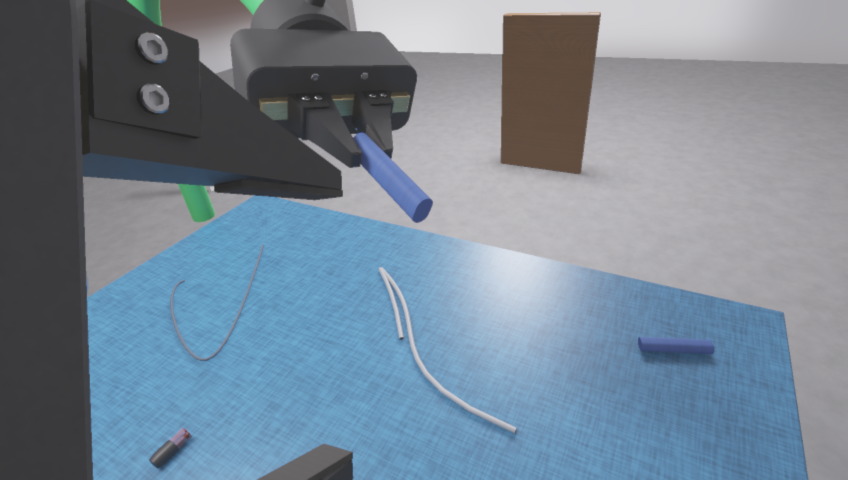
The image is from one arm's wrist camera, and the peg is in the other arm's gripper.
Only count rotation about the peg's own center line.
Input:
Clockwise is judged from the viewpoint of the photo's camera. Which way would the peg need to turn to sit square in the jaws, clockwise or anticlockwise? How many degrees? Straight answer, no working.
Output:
13° anticlockwise

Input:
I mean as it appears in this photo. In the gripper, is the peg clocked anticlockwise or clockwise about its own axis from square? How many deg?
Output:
13° clockwise
